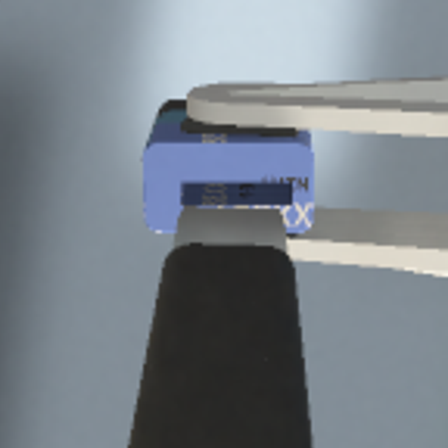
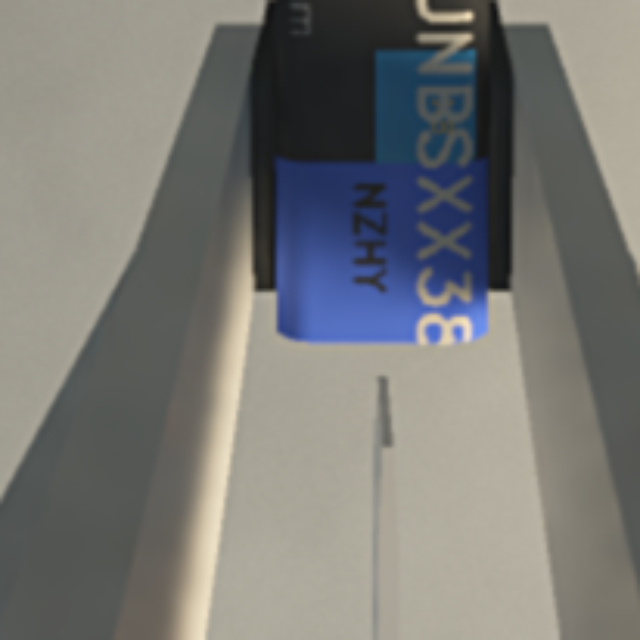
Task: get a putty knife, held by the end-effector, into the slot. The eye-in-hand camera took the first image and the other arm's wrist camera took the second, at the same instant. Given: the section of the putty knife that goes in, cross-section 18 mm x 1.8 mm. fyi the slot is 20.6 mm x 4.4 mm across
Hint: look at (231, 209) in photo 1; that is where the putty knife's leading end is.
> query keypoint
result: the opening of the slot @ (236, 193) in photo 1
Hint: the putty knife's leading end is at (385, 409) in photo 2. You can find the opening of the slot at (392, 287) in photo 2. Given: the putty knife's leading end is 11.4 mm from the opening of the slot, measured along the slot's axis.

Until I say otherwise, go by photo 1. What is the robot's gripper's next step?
It's lined up and straight, so push it straight in.

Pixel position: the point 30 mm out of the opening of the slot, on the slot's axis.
(233, 250)

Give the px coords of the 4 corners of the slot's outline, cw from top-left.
(180, 181), (292, 182), (292, 205), (180, 204)

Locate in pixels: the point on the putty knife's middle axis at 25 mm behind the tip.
(229, 261)

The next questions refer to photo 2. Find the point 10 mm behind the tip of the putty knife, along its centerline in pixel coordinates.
(385, 517)

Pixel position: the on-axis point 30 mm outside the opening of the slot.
(392, 613)

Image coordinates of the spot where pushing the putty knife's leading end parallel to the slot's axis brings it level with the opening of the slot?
(385, 285)

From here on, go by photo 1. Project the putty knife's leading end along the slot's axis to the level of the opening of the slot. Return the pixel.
(233, 189)

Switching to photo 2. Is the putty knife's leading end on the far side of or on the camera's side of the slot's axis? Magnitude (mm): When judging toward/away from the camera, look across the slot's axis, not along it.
0.6 mm to the far side

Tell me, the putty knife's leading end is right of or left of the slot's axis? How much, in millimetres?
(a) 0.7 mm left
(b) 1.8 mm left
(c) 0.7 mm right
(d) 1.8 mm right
a

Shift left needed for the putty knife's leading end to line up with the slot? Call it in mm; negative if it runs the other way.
-0.7
